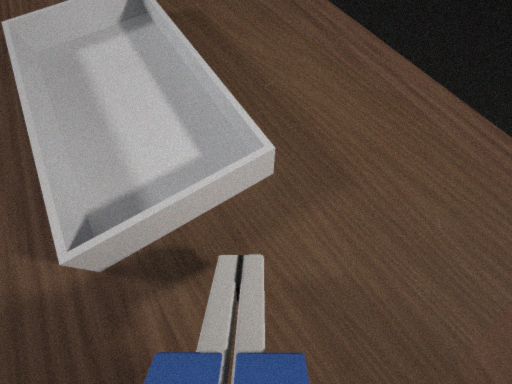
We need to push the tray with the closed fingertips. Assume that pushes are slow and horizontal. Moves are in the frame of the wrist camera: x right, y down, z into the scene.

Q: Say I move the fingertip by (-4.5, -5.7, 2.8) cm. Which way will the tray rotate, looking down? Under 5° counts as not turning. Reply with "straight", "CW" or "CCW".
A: straight

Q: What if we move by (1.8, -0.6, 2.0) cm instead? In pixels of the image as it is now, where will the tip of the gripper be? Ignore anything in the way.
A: (277, 242)

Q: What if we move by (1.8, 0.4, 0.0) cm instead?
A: (280, 272)

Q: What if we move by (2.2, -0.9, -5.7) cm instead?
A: (330, 307)
